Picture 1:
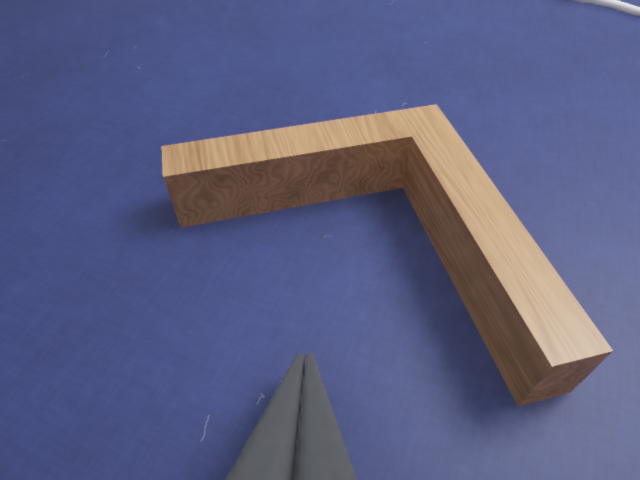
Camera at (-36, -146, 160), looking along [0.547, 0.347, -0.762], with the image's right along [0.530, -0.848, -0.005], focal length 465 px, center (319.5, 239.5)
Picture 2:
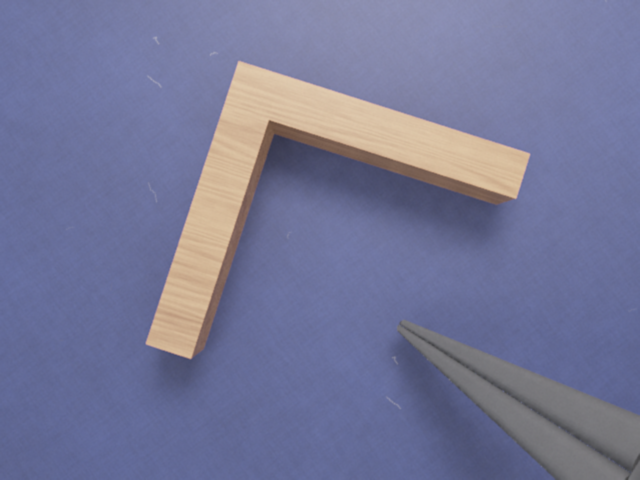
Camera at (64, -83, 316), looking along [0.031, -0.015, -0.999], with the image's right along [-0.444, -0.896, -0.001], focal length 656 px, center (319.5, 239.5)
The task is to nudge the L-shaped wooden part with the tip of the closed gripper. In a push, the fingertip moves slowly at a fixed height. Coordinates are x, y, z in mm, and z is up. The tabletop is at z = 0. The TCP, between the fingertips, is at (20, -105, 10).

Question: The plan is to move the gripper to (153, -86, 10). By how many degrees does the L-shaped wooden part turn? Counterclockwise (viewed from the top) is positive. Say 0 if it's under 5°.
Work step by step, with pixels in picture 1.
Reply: The push goes from (304, 371) to (417, 144).
In picture 1, it goes mostly up.
The center of mass is at (383, 200). Projected to the push's height, it's at (382, 210).
The push's line passes through the center of mass.
Pushing up, through the center of mass, slides it with almost no turn.
Answer: 0

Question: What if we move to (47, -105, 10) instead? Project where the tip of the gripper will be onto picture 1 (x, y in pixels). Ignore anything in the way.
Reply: (344, 312)

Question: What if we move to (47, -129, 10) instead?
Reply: (404, 344)
